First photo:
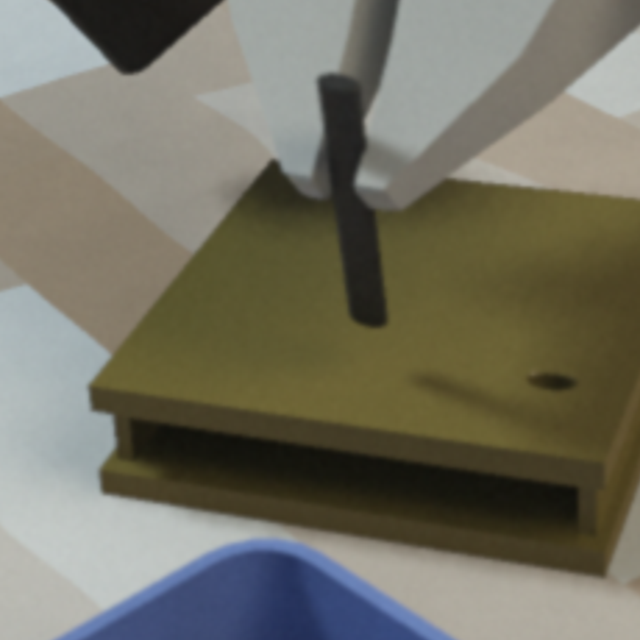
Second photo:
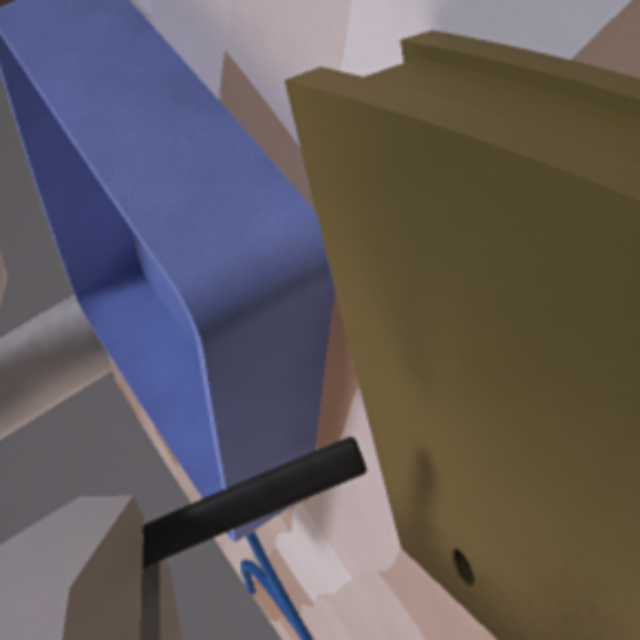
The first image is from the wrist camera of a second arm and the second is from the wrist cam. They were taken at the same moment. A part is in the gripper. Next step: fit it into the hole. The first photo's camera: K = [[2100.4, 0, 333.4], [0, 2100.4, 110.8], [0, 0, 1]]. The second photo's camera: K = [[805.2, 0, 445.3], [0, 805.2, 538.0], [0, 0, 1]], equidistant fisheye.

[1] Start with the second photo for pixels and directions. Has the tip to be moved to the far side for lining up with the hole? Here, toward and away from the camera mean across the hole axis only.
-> Yes
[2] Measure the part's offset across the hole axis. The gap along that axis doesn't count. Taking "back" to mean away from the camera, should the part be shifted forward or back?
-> back
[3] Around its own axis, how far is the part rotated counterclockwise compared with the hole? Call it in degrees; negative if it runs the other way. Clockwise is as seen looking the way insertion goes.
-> -9
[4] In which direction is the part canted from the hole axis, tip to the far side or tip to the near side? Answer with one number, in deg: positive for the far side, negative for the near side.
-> -14
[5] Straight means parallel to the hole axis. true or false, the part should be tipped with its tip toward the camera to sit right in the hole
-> false
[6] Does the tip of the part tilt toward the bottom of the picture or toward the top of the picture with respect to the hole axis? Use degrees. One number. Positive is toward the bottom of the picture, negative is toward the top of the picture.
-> 12
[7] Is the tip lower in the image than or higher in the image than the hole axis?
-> Higher
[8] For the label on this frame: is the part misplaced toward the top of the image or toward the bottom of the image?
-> Top
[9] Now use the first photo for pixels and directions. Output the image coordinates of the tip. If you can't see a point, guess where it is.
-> (368, 319)
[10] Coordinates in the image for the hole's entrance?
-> (551, 380)
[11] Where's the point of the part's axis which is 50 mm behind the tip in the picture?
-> (340, 96)
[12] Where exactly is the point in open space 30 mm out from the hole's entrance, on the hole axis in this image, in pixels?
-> (549, 217)
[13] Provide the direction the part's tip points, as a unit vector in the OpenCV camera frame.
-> [0.10, 0.72, 0.68]
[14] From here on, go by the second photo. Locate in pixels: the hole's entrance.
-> (462, 567)
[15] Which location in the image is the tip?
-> (361, 454)
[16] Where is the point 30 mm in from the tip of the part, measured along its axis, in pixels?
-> (151, 543)
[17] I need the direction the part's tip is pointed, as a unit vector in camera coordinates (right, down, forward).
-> [0.92, -0.38, 0.09]
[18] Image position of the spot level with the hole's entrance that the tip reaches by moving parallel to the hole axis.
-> (420, 417)
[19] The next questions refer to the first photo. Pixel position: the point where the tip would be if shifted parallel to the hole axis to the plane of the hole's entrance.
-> (371, 369)
